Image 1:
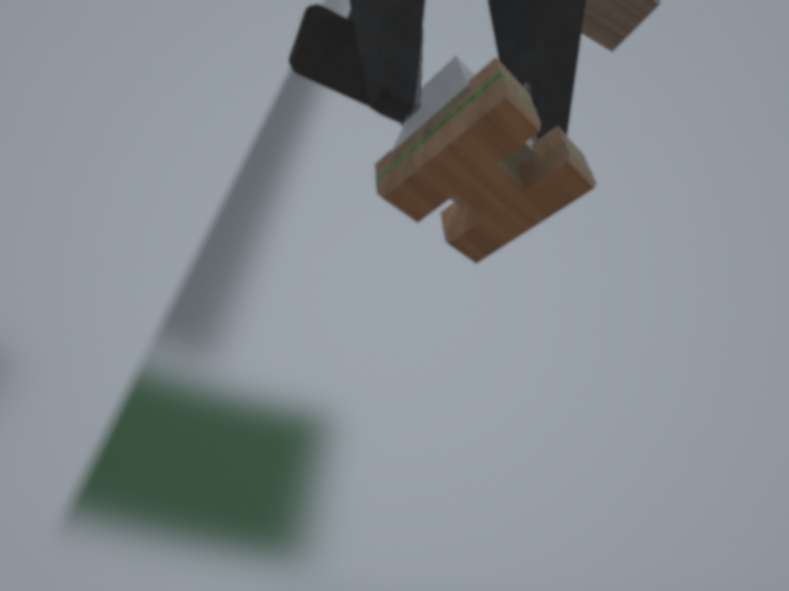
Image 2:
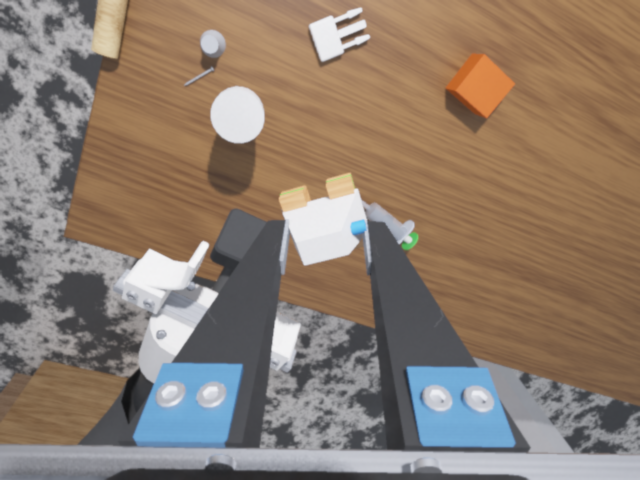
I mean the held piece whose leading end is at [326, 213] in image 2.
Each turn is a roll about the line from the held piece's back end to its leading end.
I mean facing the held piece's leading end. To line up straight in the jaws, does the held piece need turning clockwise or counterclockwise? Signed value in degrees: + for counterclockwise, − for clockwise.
17.5

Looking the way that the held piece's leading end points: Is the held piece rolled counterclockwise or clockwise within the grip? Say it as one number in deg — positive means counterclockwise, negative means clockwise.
17.5
